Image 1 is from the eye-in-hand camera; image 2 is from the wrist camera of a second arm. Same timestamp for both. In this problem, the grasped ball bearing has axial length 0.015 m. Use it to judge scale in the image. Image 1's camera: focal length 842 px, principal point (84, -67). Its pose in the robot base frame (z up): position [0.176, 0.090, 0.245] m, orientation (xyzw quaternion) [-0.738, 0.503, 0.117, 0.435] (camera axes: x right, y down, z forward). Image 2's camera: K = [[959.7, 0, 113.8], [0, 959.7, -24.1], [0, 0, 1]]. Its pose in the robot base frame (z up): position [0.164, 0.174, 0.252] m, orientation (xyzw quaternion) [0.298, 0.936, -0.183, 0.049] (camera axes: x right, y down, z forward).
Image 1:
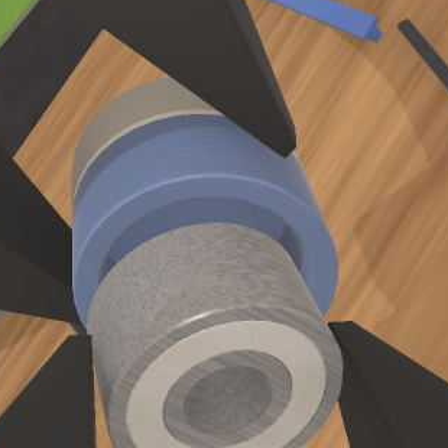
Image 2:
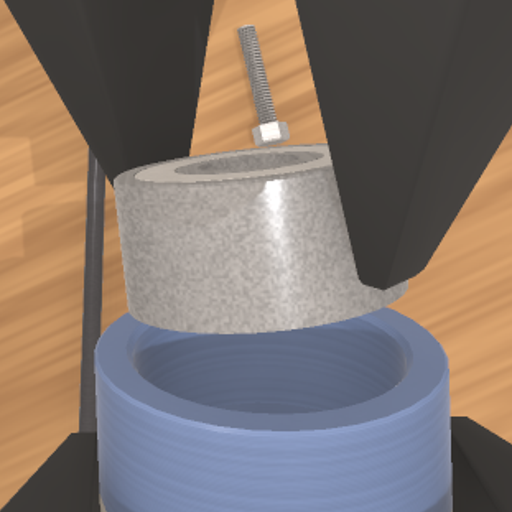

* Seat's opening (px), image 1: (205, 285)
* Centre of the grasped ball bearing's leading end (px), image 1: (195, 311)
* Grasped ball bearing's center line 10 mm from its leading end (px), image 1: (215, 367)
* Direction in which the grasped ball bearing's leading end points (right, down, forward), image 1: [-0.17, -0.37, 0.91]
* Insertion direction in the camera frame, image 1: [-0.02, -0.36, 0.93]
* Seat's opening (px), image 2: (266, 345)
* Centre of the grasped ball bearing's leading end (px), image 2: (265, 292)
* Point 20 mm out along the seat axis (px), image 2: (261, 185)
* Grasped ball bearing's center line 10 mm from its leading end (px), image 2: (254, 207)
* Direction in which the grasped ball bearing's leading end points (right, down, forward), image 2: [0.12, 0.99, -0.09]
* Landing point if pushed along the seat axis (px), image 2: (267, 360)
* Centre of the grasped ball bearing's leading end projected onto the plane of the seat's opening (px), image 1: (187, 270)
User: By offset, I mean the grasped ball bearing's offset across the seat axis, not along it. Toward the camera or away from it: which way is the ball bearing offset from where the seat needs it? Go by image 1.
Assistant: Toward
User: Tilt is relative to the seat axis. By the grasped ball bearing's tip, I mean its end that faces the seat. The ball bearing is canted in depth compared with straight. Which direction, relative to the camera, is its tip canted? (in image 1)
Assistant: Toward the camera
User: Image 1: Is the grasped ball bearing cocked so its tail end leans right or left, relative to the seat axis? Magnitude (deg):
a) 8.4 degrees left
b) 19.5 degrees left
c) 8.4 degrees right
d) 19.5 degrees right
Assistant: c
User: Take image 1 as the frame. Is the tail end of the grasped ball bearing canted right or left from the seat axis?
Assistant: Right
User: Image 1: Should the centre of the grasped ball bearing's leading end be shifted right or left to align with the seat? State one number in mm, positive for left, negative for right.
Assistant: -2
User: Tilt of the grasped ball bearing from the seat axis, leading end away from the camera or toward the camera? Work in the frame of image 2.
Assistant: Toward
